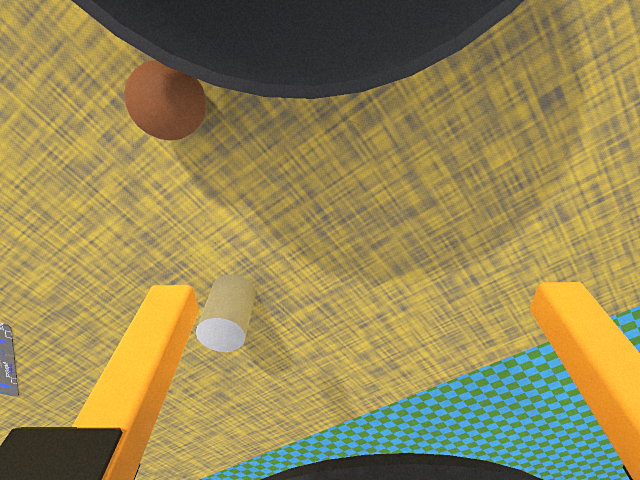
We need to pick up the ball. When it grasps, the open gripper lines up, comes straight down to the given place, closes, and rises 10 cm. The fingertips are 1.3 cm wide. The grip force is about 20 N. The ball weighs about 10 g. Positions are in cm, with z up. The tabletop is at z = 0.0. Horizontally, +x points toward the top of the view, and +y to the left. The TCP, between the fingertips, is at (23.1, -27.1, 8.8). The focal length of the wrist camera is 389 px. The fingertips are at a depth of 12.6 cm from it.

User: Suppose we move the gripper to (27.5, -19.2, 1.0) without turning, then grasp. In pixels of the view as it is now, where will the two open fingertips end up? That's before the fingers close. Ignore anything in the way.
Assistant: (46, 97) and (295, 92)

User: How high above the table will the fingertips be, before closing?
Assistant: 1.0 cm

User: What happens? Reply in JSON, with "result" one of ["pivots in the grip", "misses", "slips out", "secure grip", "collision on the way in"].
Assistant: {"result": "secure grip"}
